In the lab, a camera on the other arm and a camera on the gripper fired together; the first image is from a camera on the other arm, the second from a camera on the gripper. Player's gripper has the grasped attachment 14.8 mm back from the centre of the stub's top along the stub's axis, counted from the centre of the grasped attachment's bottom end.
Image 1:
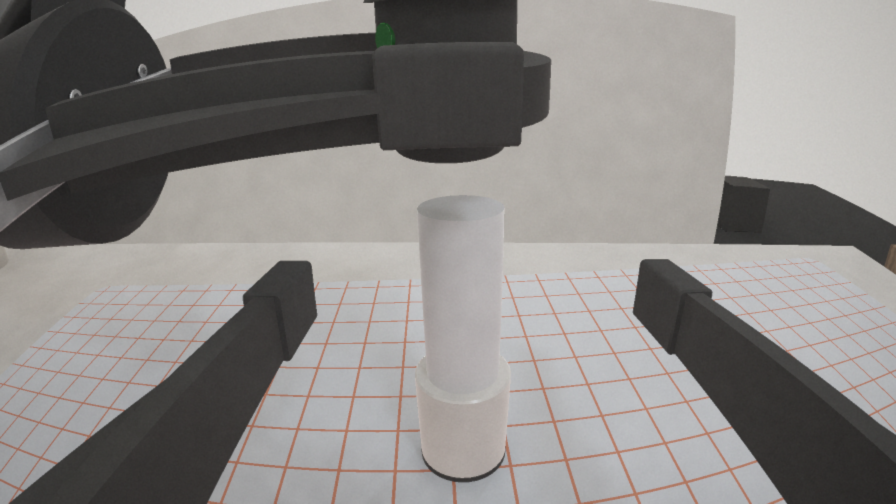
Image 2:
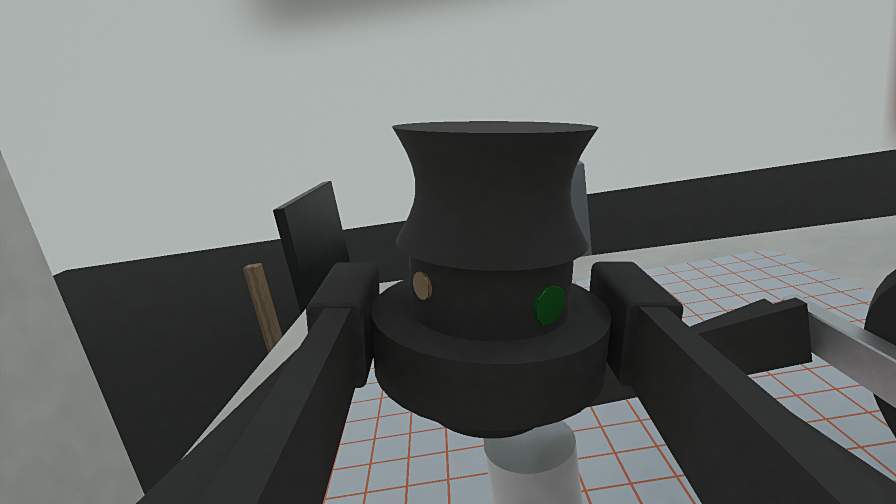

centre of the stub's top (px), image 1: (460, 206)
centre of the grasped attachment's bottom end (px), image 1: (449, 144)
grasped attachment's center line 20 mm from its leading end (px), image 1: (447, 70)
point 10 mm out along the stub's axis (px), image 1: (459, 168)
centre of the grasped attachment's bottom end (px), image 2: (486, 399)
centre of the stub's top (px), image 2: (528, 440)
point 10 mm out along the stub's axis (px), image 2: (524, 405)
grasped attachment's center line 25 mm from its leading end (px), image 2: (489, 298)
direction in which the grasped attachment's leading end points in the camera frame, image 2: [0.00, 0.96, 0.30]
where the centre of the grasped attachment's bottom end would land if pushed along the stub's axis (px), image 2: (495, 451)
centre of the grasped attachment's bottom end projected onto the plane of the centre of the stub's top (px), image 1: (451, 198)
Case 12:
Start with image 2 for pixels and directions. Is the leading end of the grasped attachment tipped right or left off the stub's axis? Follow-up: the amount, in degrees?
9.3° left
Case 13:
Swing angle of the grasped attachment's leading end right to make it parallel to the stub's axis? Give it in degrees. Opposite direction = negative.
9.3
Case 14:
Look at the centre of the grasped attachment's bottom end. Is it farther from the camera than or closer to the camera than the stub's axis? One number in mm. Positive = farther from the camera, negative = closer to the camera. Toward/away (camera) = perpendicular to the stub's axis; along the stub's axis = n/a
-2.5
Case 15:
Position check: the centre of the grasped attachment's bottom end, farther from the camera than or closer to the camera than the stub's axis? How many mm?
2.5 mm closer
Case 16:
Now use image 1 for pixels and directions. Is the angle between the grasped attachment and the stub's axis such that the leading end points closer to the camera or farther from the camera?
farther
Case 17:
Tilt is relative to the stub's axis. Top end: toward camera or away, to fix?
away
